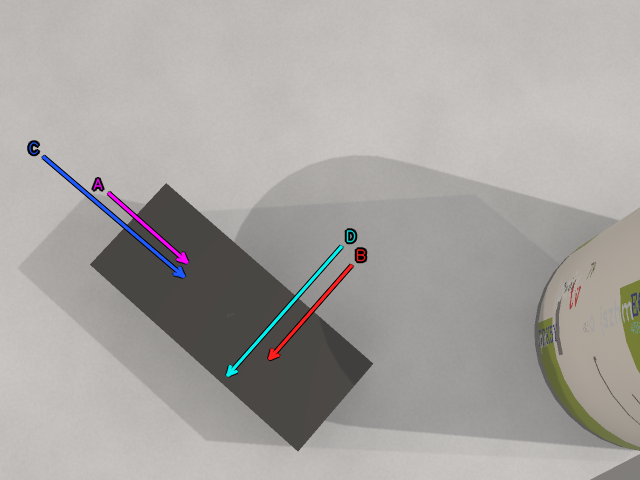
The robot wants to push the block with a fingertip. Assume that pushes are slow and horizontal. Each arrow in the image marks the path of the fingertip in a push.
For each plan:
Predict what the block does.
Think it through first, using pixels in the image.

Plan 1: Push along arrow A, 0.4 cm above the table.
Center of mass: (236, 320)
Path: (109, 193) to (186, 261)
Looking along the push, its line passes 0.4 cm left of the center of mass.
That leaves almost no lever to turn it.
Answer: It slides along with almost no turn.
